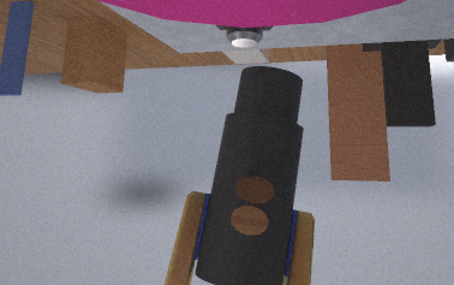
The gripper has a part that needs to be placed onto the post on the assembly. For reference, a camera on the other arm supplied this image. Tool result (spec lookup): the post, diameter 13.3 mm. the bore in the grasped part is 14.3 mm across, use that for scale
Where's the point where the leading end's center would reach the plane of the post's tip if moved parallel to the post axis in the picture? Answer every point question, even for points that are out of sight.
[271, 49]
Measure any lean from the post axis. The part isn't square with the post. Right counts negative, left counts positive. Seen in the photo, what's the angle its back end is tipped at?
9°
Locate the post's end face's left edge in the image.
[231, 43]
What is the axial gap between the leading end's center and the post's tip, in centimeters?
1.06 cm
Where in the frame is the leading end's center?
[272, 76]
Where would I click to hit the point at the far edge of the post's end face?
[244, 47]
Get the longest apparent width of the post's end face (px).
25 px
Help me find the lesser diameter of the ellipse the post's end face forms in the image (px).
9 px
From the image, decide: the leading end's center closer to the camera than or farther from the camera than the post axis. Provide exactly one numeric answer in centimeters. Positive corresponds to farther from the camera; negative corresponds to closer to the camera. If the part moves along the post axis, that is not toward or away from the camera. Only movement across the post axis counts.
0.65
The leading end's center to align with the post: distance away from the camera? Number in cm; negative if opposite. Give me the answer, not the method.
-0.65
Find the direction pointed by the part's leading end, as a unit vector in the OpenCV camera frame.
[0.17, -0.93, 0.31]
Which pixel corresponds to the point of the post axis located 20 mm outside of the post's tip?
[243, 97]
